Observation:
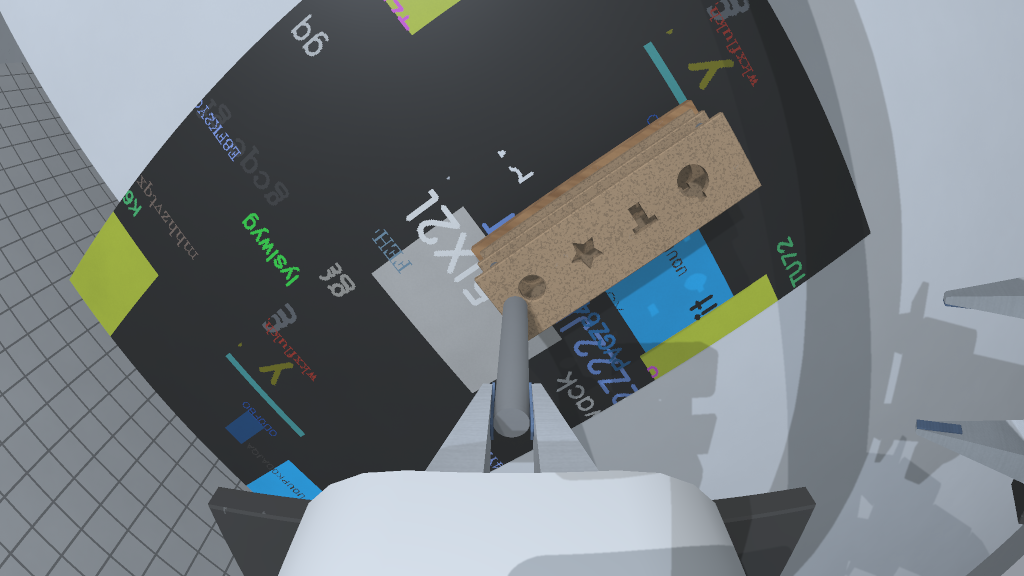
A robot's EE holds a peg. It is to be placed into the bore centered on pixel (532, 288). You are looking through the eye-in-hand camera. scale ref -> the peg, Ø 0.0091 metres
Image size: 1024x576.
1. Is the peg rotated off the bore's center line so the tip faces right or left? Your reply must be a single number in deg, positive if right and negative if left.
1
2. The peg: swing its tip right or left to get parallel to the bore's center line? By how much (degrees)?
left, 1°
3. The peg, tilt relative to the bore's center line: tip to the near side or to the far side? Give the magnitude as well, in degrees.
0°
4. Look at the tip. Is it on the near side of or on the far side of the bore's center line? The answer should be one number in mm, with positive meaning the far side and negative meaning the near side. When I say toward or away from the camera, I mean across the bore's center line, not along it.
5.4
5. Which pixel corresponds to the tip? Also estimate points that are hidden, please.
(515, 307)
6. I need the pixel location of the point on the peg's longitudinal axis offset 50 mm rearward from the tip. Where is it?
(512, 377)
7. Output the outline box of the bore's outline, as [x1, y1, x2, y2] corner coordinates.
[519, 276, 545, 300]
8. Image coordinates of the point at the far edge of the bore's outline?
(533, 300)
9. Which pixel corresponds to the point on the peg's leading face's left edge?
(503, 308)
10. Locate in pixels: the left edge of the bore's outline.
(519, 289)
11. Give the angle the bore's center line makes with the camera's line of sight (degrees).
21°
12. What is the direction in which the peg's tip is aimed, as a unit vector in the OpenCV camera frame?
[0.02, -0.36, 0.93]
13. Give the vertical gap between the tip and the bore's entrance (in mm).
4.5 mm
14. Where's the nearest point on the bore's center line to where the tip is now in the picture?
(533, 293)
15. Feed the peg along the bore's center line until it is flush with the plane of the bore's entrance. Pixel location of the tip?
(515, 302)
